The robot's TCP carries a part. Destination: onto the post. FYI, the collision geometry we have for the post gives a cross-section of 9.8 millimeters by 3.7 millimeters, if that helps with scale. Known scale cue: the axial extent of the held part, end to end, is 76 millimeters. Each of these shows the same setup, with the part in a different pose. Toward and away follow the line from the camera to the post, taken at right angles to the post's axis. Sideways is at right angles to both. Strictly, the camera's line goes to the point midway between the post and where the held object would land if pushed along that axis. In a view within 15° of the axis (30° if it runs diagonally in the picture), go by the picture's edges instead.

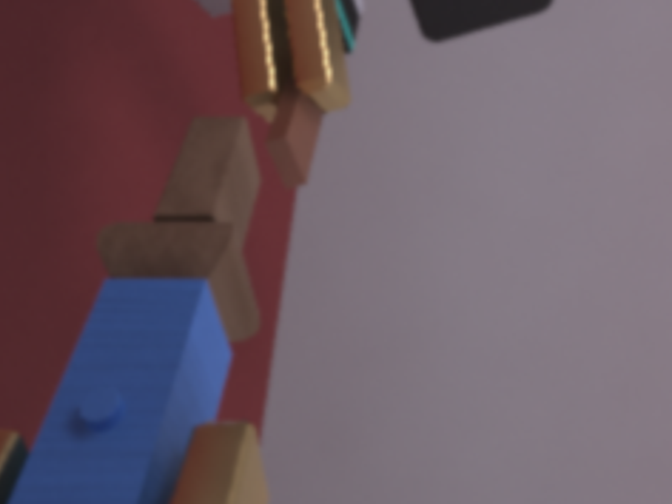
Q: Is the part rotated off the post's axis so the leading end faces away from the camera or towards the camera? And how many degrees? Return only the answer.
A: towards, 11°

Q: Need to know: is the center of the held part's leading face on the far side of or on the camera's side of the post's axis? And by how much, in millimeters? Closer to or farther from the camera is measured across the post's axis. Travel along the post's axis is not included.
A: 0.0 mm

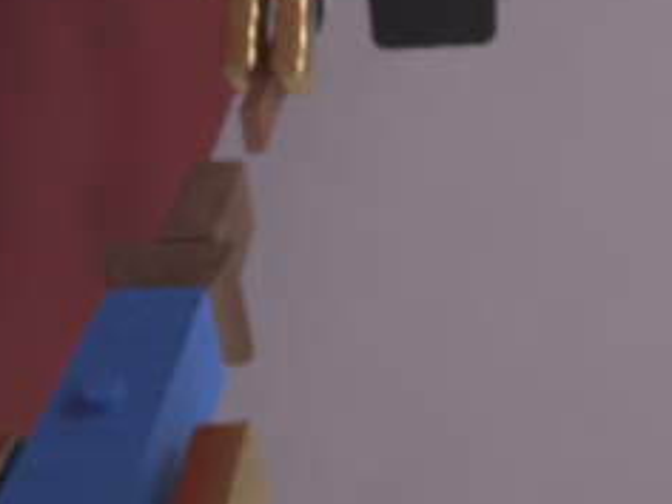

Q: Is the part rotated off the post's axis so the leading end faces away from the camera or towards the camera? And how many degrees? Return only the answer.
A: 0°

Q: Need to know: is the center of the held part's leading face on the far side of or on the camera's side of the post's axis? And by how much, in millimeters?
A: 0.0 mm

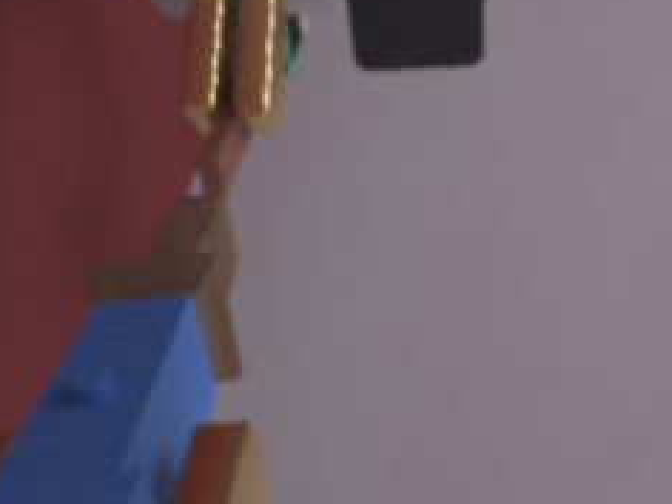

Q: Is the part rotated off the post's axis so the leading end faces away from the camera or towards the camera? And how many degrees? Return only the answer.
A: away, 8°

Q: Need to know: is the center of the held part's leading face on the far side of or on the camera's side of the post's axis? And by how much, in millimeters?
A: far side, 3.6 mm

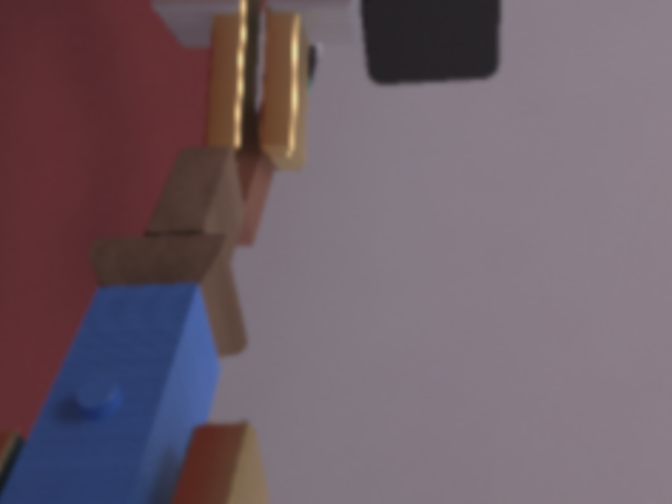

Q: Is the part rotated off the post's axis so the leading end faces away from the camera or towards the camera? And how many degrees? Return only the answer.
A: towards, 1°

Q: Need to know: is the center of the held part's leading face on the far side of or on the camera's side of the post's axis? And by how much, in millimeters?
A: camera's side, 9.1 mm

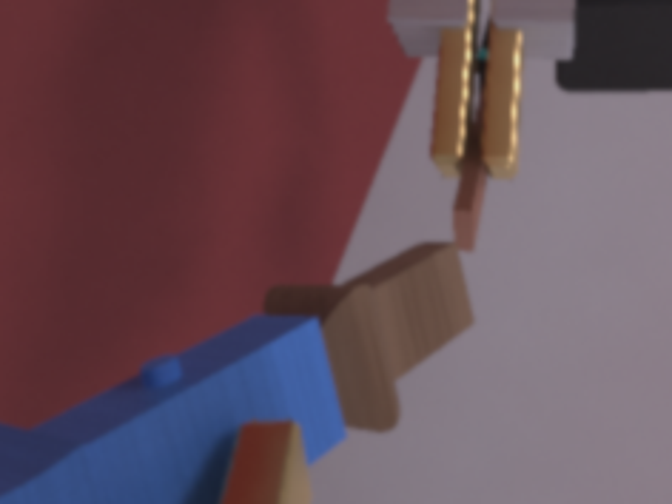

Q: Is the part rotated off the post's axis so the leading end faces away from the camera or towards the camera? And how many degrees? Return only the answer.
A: away, 11°

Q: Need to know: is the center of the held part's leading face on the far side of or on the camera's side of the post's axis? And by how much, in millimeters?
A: camera's side, 3.6 mm

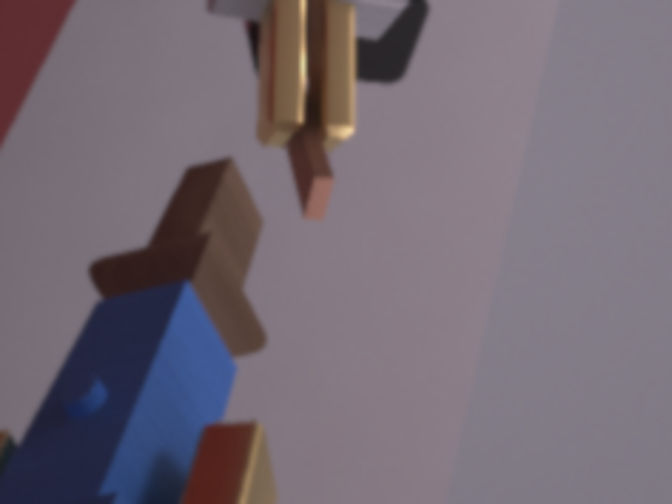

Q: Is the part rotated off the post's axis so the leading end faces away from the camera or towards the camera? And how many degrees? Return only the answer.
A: away, 5°

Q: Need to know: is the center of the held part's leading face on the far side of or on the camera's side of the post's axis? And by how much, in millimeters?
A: camera's side, 8.0 mm

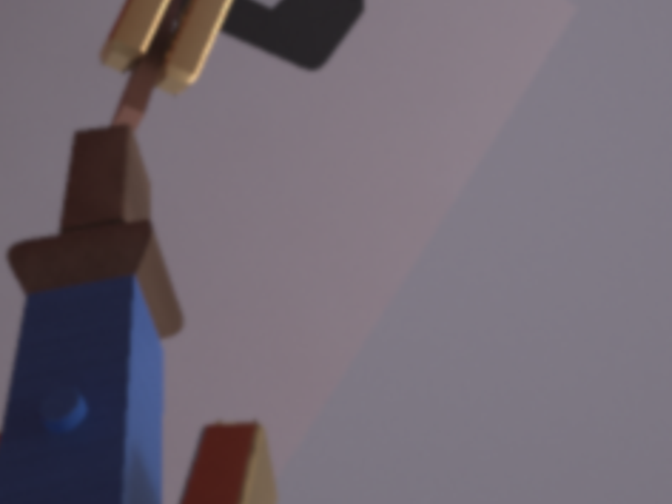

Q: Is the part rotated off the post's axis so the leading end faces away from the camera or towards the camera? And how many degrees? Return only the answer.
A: towards, 1°

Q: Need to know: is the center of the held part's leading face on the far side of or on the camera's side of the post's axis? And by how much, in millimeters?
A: camera's side, 3.5 mm

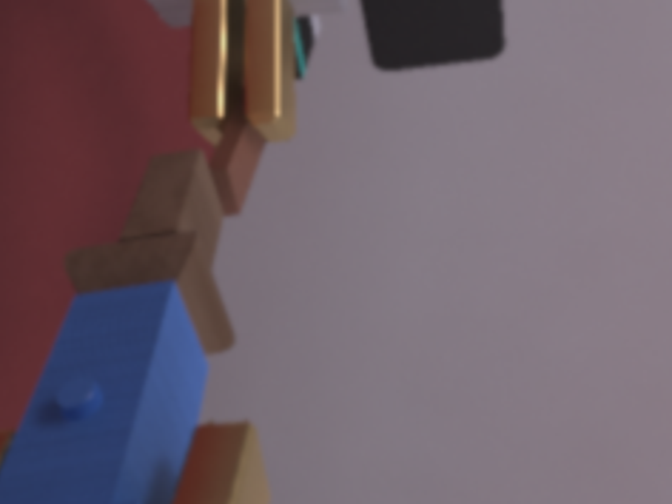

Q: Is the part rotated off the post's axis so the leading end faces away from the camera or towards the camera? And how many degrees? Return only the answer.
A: 0°
